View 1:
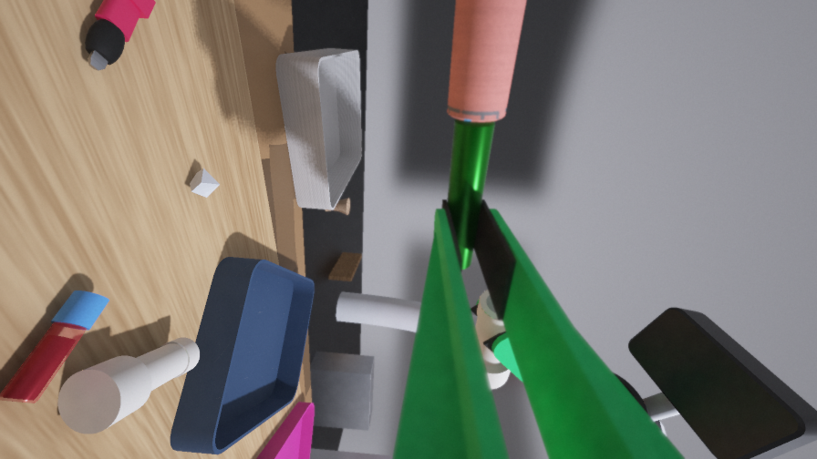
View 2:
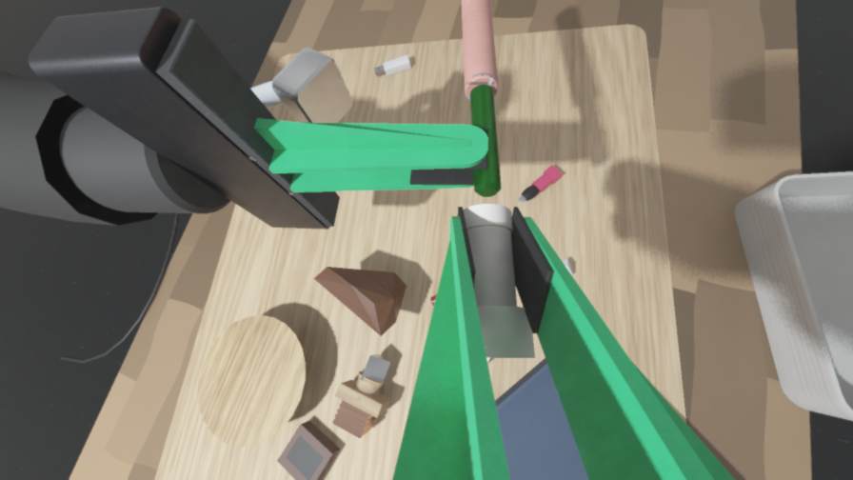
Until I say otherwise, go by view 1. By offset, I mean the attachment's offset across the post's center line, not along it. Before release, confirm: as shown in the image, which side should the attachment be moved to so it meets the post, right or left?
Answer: Left
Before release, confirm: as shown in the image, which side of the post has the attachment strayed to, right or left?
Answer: Right
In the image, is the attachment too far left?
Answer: No
